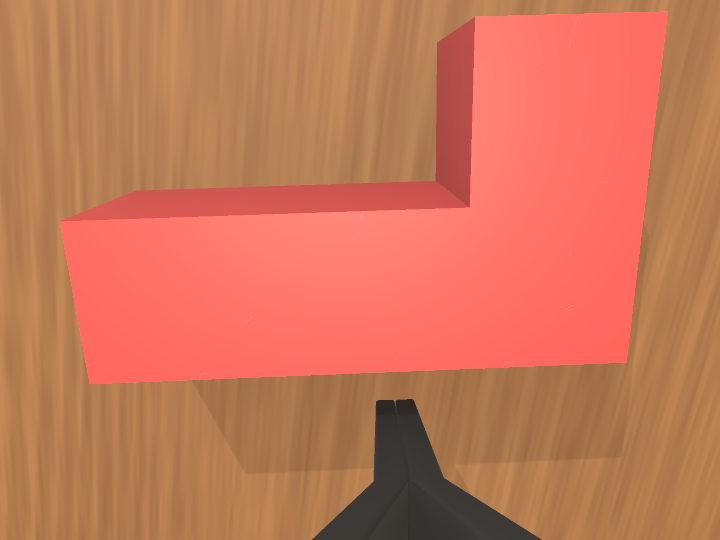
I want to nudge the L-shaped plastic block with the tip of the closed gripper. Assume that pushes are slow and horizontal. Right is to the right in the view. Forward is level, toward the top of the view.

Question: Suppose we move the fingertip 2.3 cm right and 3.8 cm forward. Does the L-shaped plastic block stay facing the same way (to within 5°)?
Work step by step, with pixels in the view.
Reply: The push goes from [395, 444] to [511, 281].
In the view, it goes mostly up.
The center of mass is at [393, 233].
The push's line passes right of the center of mass.
Pushing up, right of the center of mass, turns it counterclockwise.
Answer: No
